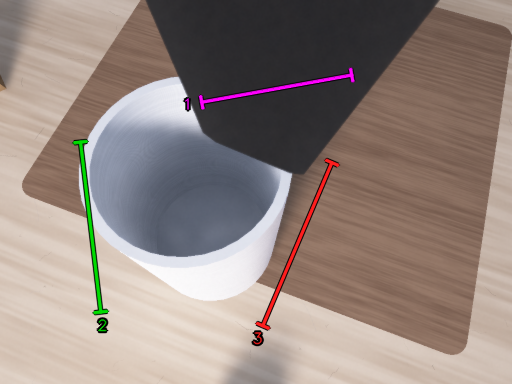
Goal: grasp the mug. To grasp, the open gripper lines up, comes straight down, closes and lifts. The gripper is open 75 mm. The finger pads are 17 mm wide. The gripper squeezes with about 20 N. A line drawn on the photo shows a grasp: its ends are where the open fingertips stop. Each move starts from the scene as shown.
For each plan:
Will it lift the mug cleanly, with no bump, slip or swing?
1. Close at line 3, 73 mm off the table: No
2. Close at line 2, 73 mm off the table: No
